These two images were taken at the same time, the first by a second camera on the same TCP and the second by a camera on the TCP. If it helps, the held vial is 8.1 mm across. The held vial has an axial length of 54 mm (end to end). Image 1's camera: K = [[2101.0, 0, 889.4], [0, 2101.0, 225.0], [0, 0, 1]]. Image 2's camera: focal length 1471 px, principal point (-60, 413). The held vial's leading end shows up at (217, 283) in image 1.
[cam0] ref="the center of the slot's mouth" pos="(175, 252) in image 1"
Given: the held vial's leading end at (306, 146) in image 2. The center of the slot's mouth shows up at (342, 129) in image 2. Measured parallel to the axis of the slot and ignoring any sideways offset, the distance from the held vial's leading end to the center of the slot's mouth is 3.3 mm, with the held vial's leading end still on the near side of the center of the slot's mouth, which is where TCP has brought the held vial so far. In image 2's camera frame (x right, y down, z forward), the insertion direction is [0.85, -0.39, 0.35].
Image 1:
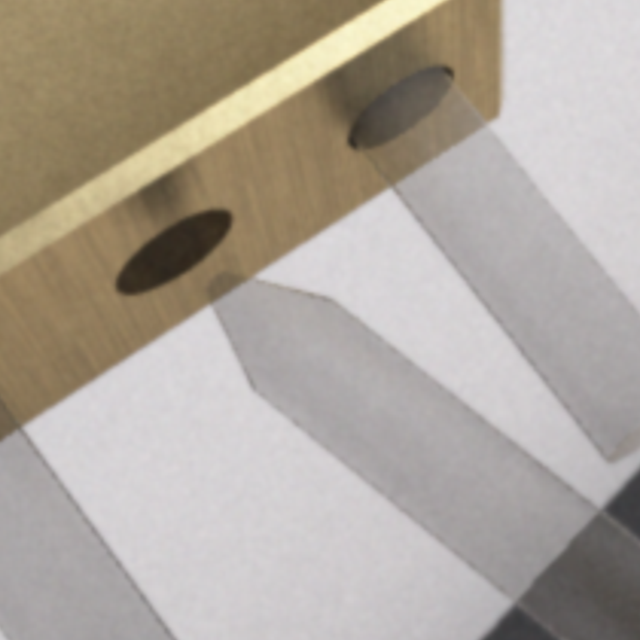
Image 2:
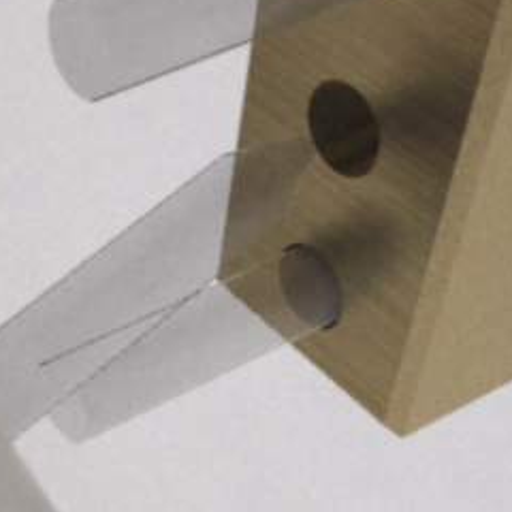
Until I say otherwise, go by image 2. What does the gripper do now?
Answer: Tilt the held vial's back end 13° up in the image and 4° toward the camera, pivoting on its leading end. Shift the held vial 1.3 mm toward the camera. Then guide it straight in.
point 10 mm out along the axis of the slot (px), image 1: (259, 363)
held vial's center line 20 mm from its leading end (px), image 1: (433, 456)
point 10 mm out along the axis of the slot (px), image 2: (255, 166)
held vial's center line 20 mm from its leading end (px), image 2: (144, 274)
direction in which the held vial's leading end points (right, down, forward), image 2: [0.76, -0.60, 0.26]
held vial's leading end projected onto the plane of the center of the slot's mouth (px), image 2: (334, 134)
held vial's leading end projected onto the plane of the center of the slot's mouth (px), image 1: (189, 247)
